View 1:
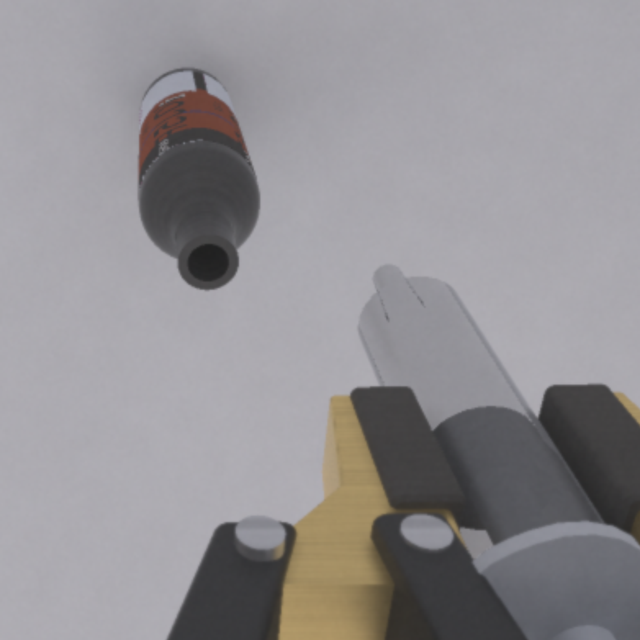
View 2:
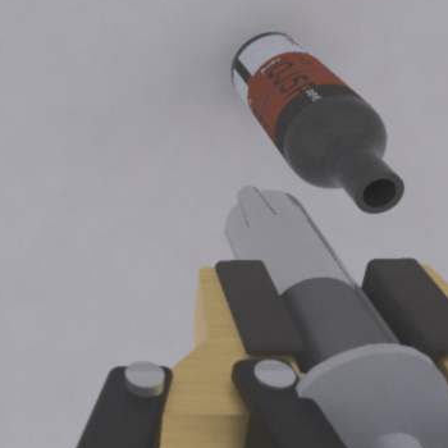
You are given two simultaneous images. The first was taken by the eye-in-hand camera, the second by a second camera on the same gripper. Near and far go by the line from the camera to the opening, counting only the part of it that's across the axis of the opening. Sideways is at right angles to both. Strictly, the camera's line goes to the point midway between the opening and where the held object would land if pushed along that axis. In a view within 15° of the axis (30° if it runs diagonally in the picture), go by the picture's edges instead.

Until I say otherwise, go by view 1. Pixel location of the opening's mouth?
(208, 262)
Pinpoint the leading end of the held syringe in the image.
(387, 276)
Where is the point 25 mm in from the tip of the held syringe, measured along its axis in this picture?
(433, 366)
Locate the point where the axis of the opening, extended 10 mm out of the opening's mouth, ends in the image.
(212, 290)
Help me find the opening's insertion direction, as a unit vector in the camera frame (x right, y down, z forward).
[0.03, -0.50, 0.87]
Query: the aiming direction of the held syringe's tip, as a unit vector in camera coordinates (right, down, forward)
[0.02, -0.54, 0.84]
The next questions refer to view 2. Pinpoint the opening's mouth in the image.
(379, 193)
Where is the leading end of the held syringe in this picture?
(248, 195)
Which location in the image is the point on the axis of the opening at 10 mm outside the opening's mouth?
(400, 216)
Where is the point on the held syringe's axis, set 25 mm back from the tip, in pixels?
(282, 256)
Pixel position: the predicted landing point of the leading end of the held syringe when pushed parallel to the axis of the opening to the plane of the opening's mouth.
(244, 188)
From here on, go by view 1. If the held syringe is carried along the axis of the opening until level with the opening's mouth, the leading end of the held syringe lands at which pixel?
(382, 268)
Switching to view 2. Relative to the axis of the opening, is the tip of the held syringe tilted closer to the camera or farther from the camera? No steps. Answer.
Farther
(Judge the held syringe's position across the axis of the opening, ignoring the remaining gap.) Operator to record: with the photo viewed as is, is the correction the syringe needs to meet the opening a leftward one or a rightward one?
Rightward
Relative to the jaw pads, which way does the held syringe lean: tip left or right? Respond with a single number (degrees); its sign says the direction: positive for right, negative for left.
0.9
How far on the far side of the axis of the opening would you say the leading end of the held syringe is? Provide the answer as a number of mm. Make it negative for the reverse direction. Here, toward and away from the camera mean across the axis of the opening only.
-18.7
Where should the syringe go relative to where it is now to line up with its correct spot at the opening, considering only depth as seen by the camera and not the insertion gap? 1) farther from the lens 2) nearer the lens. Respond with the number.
1
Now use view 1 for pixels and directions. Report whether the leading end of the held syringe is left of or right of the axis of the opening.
Right
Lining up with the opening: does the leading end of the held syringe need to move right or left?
Left
